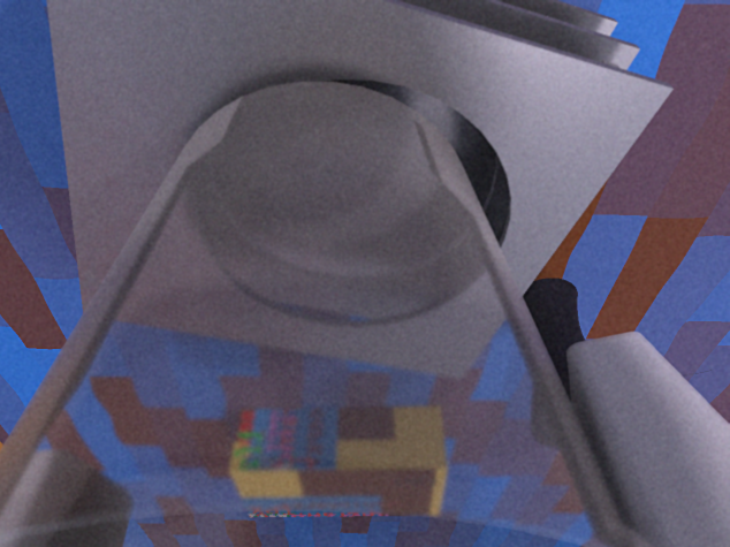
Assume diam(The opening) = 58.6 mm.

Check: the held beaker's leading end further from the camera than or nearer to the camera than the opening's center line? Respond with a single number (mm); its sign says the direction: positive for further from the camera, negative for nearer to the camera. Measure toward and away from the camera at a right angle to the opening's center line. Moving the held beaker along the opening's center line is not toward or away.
-3.5
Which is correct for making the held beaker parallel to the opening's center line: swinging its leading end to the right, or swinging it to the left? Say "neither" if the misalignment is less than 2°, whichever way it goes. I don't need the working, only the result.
neither
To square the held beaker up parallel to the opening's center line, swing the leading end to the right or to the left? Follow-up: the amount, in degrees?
1.1° right
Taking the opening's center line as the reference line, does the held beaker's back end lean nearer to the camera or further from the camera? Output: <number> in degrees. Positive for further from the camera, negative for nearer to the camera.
-0.3
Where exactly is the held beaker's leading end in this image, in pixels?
(322, 220)
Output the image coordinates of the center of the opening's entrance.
(353, 227)
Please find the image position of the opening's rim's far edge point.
(346, 326)
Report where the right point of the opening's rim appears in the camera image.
(505, 235)
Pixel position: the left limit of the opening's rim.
(196, 220)
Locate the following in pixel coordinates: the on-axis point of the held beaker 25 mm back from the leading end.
(317, 328)
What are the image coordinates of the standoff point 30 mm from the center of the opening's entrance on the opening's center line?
(351, 357)
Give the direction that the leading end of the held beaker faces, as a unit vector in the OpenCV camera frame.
[-0.02, -0.71, 0.70]
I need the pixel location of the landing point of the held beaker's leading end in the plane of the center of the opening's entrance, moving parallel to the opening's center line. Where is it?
(323, 211)
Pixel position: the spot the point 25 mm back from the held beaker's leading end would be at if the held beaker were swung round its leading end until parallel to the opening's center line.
(314, 329)
